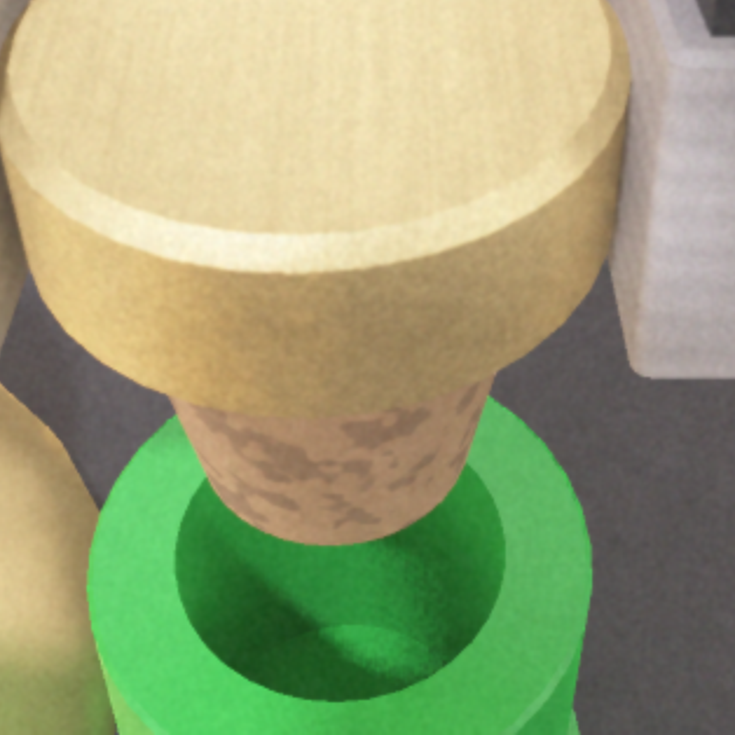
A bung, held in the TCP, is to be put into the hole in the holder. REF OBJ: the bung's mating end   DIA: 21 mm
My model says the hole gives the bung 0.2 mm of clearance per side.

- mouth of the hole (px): [340, 544]
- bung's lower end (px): [335, 429]
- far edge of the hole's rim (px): [334, 414]
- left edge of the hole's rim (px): [174, 554]
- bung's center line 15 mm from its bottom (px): [324, 246]
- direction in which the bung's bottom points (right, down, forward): [0.01, 0.77, 0.64]
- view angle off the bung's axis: 39°
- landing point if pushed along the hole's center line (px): [340, 544]
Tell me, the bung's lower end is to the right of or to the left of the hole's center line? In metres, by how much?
0.0000 m
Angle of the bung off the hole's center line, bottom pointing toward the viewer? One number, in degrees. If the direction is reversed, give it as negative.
1
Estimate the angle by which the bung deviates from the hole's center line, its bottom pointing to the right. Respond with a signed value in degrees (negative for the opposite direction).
1
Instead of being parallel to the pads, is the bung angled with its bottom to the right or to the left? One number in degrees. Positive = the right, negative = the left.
1
